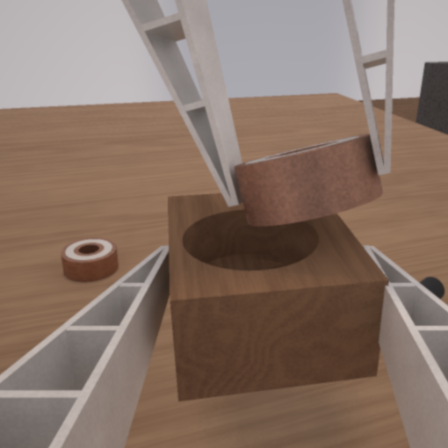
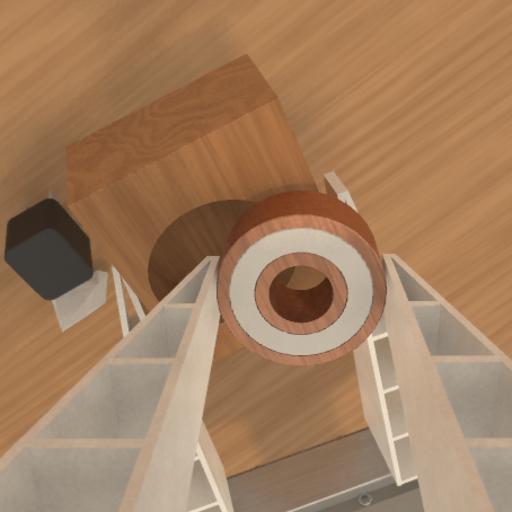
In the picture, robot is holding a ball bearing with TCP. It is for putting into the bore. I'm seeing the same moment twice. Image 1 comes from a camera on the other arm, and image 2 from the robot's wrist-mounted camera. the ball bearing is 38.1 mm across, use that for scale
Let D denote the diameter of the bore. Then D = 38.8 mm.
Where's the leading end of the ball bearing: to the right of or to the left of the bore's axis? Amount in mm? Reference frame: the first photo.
right, 17.6 mm
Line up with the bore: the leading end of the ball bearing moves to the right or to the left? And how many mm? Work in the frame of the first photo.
left, 17.6 mm
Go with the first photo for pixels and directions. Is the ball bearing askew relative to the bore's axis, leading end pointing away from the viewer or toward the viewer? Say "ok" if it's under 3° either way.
toward
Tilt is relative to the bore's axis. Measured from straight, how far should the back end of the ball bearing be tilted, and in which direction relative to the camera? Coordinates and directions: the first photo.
15°, toward the camera
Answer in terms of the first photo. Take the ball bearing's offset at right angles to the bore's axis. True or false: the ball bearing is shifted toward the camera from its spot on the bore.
False
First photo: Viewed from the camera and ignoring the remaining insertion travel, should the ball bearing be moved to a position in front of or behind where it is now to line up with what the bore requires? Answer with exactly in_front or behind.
in_front
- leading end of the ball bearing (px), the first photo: (314, 206)
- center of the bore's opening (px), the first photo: (250, 236)
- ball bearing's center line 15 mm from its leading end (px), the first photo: (302, 153)
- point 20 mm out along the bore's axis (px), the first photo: (250, 169)
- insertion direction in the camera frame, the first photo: [-0.01, 0.91, 0.42]
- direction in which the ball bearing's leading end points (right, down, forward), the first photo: [0.23, 0.96, 0.16]
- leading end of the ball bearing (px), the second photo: (300, 263)
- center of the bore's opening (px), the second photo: (224, 265)
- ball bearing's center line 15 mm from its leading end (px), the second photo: (301, 292)
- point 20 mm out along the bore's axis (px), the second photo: (242, 316)
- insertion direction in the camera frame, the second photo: [-0.26, -0.56, 0.79]
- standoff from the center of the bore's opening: 9.3 mm
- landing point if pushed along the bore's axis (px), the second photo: (289, 242)
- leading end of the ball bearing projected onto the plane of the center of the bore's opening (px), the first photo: (312, 236)
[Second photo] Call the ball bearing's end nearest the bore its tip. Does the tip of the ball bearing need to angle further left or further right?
Further left
